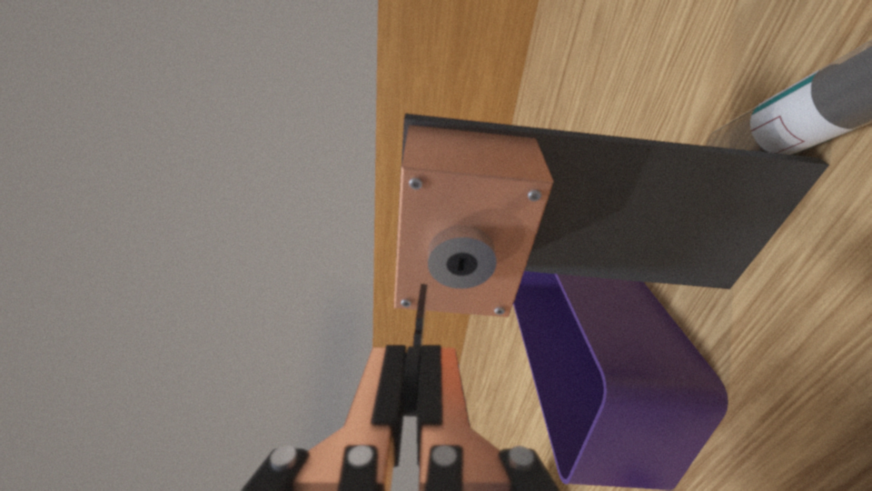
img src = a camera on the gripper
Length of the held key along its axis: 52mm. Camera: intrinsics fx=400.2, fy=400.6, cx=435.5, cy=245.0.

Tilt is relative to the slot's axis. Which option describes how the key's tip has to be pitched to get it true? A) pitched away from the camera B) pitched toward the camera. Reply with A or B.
B
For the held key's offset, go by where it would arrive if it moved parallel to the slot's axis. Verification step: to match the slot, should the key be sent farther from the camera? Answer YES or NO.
NO
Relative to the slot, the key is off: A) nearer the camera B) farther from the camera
B
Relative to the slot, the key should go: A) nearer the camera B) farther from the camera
A
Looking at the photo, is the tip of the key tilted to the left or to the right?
To the right.
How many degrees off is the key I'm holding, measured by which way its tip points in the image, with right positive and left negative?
1.8°
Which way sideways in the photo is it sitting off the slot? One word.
left
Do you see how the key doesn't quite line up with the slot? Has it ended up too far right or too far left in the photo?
It's ended up too far left.
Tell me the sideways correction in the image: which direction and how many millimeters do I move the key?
Right, 14.4 mm
